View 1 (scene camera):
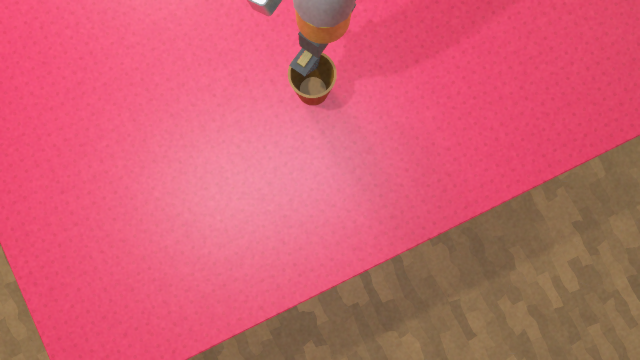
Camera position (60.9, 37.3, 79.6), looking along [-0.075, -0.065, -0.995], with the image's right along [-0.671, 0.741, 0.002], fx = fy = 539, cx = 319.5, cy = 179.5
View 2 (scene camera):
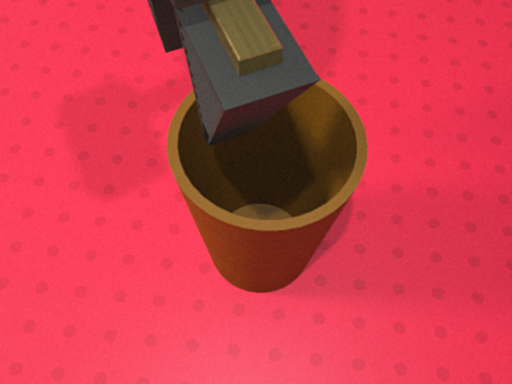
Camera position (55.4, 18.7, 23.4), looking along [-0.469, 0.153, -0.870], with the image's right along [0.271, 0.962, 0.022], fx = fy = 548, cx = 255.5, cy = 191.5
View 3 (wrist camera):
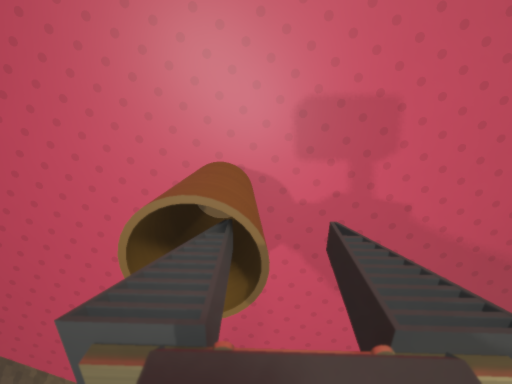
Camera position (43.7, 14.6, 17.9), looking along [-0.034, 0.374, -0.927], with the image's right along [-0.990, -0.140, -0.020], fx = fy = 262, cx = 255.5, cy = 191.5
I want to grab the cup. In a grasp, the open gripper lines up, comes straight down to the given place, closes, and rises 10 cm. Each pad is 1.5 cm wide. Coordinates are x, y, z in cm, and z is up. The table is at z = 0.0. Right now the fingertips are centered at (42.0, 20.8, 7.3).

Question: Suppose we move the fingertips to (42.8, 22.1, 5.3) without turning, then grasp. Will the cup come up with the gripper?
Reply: Yes
